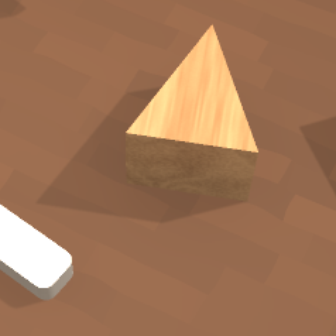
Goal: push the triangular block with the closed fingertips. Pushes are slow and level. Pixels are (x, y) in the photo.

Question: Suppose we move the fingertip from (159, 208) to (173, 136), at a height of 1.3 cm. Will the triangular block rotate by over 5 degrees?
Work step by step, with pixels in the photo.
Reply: In the photo, it goes mostly up.
The center of mass is at (196, 127). Projected to the push's height, it's at (195, 135).
The push's line passes left of the center of mass.
Pushing up, left of the center of mass, turns it clockwise.
Answer: Yes
